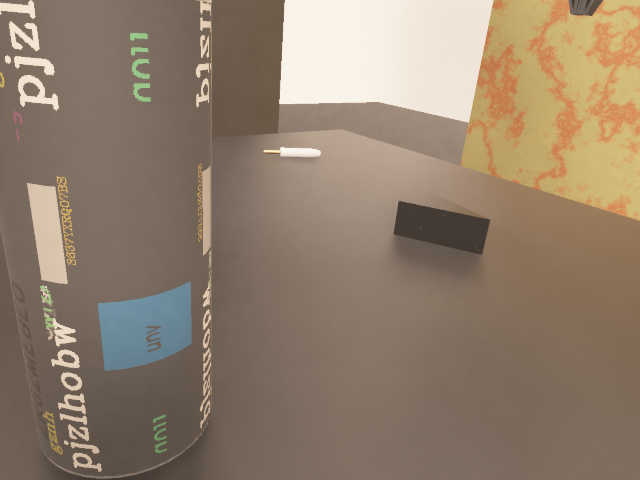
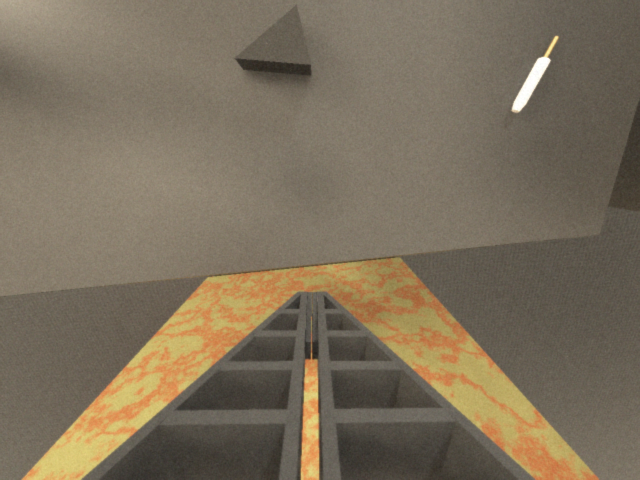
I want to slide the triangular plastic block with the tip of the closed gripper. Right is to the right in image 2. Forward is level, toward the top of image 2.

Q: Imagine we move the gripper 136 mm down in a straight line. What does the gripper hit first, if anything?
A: Nothing
